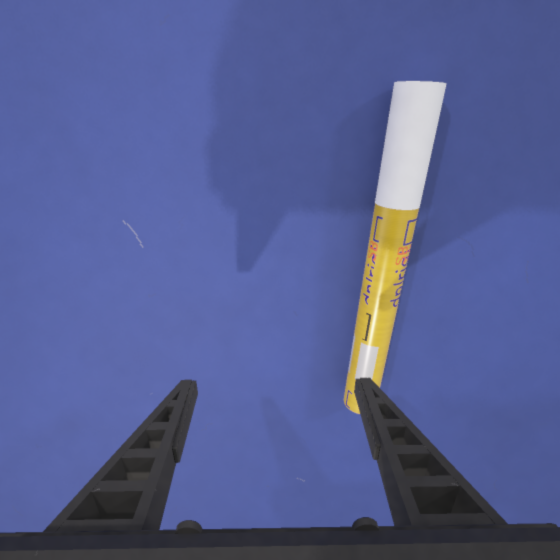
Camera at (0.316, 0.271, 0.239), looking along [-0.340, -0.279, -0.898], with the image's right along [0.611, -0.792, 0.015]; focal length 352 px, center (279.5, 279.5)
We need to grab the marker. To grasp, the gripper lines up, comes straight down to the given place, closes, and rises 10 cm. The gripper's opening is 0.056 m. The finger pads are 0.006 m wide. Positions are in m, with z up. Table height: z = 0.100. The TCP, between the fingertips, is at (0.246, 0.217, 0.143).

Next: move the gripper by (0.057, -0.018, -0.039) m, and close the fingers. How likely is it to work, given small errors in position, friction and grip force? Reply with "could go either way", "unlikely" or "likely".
likely
